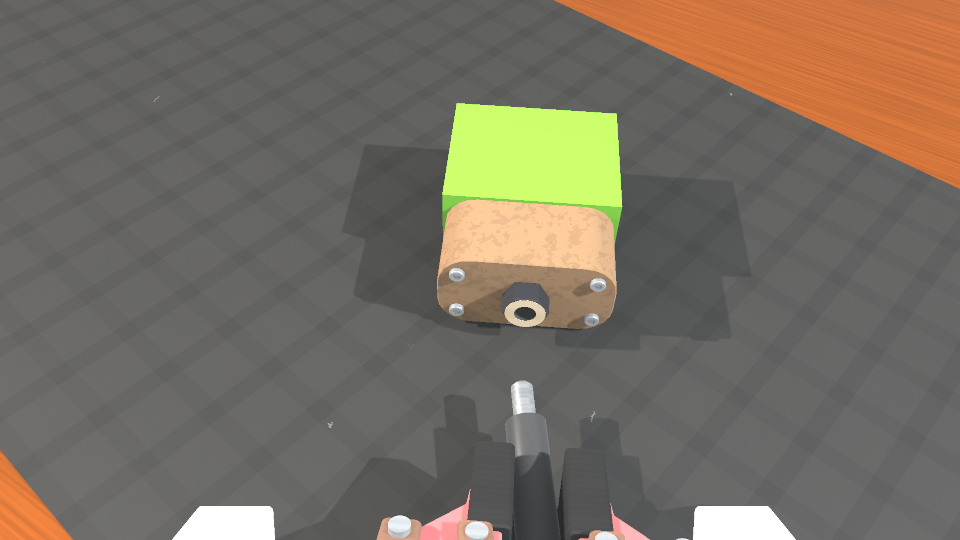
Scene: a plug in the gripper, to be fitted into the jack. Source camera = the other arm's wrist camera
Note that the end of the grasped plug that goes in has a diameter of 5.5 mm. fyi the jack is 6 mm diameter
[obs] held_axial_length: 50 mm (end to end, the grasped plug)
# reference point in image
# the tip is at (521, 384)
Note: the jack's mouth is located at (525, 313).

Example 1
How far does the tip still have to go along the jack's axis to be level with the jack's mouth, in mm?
23 mm

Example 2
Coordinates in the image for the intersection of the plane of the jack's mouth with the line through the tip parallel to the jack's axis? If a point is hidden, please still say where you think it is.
(524, 314)

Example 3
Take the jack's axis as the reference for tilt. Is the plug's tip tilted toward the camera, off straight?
Yes.

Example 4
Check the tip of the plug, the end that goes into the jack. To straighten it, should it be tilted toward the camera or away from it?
Away from it

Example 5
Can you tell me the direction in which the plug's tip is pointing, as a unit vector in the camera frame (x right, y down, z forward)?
[-0.06, -0.76, 0.64]

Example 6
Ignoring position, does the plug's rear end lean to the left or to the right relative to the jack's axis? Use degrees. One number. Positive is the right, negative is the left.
+7.7

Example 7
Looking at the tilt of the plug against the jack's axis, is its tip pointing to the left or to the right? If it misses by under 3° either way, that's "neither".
left

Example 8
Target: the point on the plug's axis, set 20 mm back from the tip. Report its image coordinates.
(529, 456)

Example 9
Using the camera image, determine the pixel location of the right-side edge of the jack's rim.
(536, 314)

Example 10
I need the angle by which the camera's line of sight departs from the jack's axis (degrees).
50.1

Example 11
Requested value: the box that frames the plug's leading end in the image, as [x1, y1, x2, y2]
[513, 380, 528, 388]
